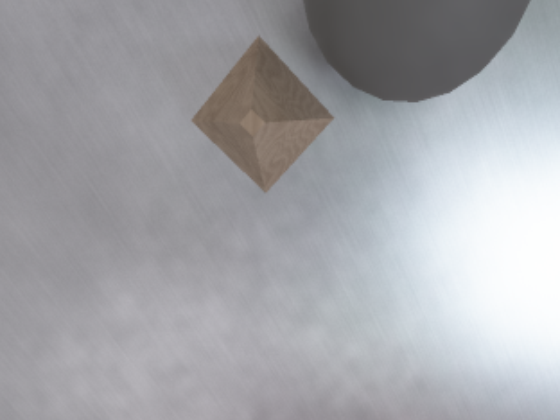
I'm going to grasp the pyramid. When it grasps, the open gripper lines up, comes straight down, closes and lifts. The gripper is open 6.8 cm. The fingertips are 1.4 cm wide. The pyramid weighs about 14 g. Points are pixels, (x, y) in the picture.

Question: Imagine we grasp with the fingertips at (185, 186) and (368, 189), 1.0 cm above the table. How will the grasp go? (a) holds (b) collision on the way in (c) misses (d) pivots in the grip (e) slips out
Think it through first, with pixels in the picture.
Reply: Way in: clear.
The fingers overlap it by 0.9 cm from their tips.
They meet a corner or a slope.
That's too steep for friction to hold.
Answer: e
